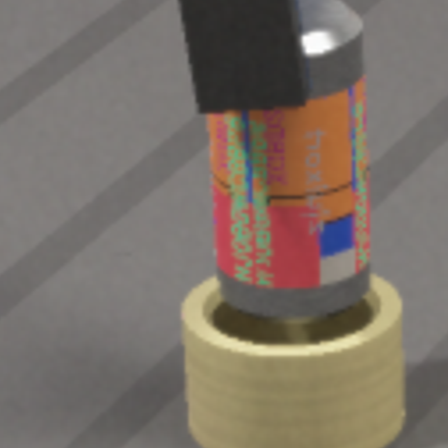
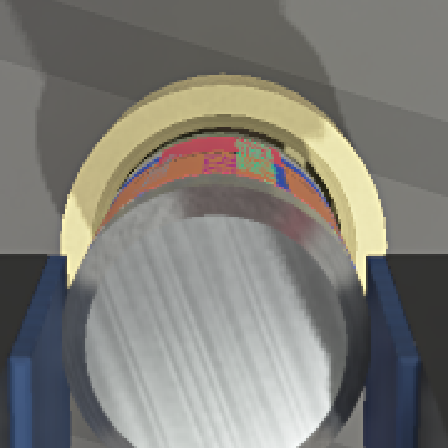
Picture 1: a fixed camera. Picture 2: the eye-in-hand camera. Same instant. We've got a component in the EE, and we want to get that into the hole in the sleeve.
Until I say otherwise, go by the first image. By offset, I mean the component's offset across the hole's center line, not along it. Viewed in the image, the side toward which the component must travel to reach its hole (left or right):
Left
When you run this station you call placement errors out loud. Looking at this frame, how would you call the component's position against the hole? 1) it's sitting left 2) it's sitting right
2
